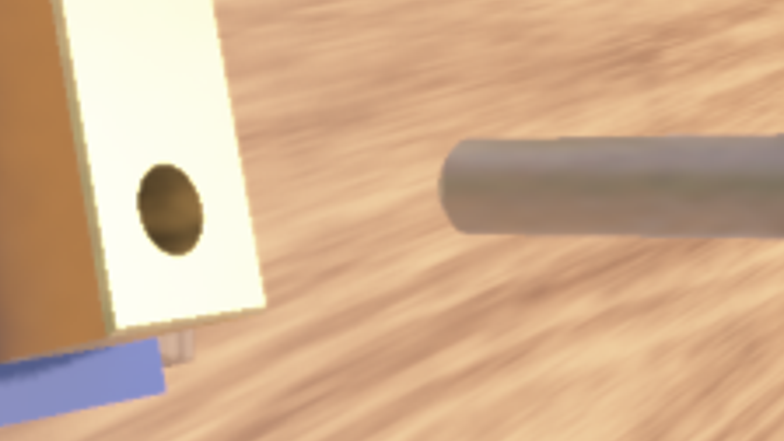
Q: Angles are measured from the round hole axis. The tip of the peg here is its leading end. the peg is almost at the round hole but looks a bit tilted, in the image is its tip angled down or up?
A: its tip is angled up.
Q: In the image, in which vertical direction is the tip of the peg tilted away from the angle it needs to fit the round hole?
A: Up
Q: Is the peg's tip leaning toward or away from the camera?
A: It's leaning away from the camera.
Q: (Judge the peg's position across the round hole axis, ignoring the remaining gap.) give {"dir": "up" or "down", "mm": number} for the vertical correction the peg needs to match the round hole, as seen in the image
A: {"dir": "up", "mm": 4.0}
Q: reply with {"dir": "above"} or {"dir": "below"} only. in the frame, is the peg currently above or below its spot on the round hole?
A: {"dir": "below"}
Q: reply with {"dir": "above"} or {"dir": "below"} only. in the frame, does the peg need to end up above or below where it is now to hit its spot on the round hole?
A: {"dir": "above"}
